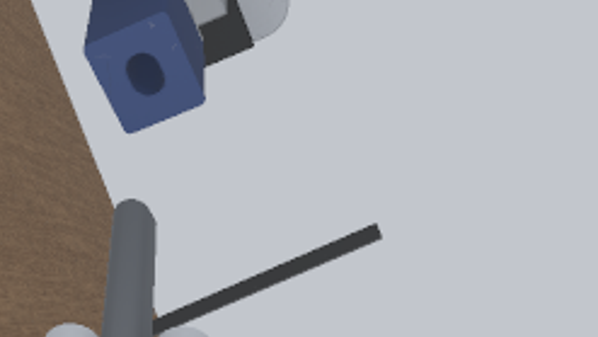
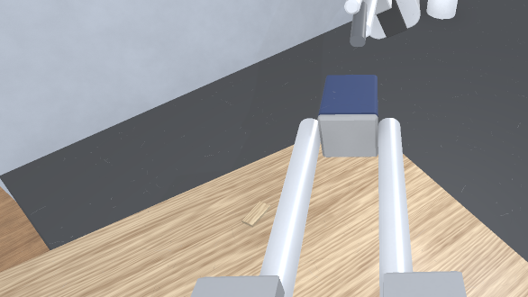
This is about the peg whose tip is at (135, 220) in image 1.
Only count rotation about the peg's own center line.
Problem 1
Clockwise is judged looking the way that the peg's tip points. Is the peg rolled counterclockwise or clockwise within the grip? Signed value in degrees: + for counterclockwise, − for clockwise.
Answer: 24.1
